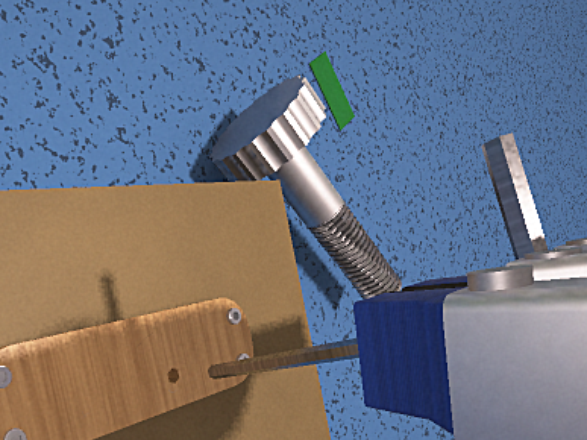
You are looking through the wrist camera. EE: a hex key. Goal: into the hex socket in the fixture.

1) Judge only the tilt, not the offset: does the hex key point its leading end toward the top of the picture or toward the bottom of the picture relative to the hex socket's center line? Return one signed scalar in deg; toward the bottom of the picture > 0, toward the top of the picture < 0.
+5

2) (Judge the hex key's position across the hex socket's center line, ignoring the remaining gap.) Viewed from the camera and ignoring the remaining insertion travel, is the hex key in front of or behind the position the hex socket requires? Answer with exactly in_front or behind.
behind

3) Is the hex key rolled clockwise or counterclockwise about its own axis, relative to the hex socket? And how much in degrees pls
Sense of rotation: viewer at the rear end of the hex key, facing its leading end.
Hard to tell from this view: somewhere between 27° clockwise and 7° counterclockwise. I'd look again from closer, or from another side.

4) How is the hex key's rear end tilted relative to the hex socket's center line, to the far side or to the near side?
Near side

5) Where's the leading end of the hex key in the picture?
[212, 372]

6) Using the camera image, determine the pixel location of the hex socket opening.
[174, 375]

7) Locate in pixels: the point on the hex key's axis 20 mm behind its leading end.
[279, 361]

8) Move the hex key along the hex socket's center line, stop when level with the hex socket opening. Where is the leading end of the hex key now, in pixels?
[182, 372]

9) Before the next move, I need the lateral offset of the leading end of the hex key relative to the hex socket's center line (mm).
3
